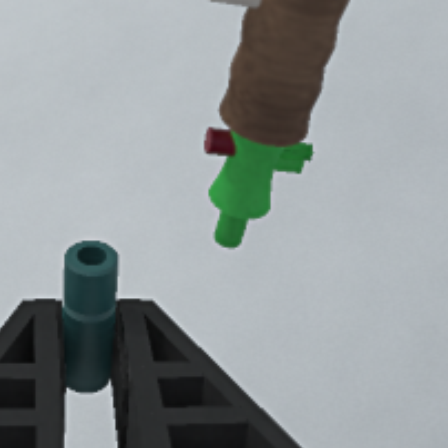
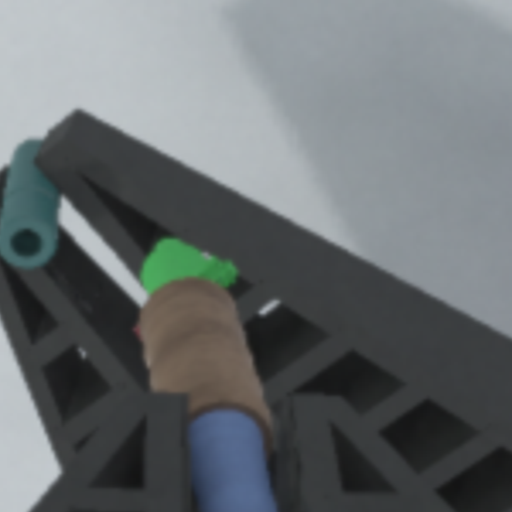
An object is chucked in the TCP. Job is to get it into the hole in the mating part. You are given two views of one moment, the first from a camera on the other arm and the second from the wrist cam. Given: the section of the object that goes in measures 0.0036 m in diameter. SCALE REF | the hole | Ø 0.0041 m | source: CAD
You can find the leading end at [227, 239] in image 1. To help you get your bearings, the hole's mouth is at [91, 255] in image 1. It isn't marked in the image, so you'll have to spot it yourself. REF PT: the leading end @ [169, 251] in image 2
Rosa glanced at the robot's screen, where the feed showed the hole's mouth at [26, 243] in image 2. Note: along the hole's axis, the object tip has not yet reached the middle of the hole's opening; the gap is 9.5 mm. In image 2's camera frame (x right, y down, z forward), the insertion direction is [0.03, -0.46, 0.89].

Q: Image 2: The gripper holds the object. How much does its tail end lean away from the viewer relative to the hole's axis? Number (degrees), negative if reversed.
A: -5
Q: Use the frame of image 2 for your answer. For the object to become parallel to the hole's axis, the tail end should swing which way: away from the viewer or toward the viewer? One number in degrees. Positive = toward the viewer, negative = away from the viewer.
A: -5
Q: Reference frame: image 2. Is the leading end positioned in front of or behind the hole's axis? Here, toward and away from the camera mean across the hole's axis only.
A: In front
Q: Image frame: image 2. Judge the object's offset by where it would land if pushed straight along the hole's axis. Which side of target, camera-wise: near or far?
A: Near.
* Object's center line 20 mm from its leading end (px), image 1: [268, 104]
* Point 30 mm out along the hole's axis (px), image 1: [100, 58]
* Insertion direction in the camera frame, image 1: [0.00, 0.80, 0.60]
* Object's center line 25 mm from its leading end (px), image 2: [196, 352]
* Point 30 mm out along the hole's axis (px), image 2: [7, 376]
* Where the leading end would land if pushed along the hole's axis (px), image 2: [169, 213]
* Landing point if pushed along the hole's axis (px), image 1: [219, 296]
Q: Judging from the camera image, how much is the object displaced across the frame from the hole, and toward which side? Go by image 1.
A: 17.1 mm toward the right
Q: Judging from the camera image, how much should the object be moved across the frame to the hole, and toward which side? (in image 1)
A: 17.1 mm toward the left
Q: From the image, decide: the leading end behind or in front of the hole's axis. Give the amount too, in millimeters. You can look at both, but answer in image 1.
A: 5.8 mm in front
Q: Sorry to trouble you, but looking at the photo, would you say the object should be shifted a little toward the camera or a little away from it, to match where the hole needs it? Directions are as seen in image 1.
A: away
